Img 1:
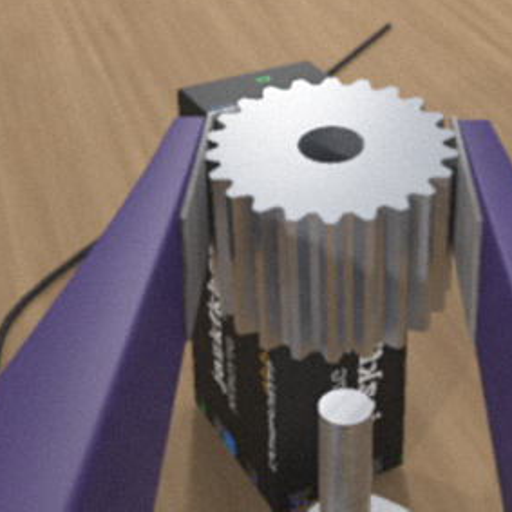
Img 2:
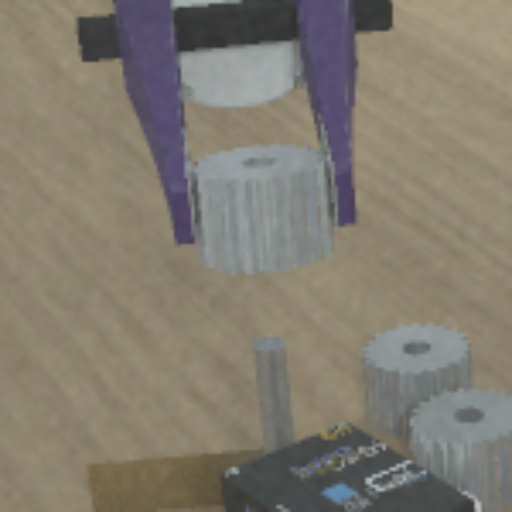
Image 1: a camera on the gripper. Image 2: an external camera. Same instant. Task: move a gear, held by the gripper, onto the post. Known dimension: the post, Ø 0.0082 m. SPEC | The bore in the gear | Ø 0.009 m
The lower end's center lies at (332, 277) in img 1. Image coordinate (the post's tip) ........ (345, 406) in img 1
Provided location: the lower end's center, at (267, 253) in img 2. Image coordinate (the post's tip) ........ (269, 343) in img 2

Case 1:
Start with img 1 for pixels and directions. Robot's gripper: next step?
Swing the gear's top 7 degrees farther from the camera, pivoting on its lower end. Move the gear 2 mm right and 1 mm farther from the camera. Then push it straight on.
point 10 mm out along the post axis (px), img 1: (346, 352)
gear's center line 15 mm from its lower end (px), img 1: (331, 191)
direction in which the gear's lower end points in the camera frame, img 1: [0.00, 0.86, 0.51]
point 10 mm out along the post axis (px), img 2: (265, 307)
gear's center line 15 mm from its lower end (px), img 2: (262, 193)
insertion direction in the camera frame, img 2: [0.06, 0.90, 0.43]
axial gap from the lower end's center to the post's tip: 24 mm
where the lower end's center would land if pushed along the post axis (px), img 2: (276, 340)
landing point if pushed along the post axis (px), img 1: (332, 411)
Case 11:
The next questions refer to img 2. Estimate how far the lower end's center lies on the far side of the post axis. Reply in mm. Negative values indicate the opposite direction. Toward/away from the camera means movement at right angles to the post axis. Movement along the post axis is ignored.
1
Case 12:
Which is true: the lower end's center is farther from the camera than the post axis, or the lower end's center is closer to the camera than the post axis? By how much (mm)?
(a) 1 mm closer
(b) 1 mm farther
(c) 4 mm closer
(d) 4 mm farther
b
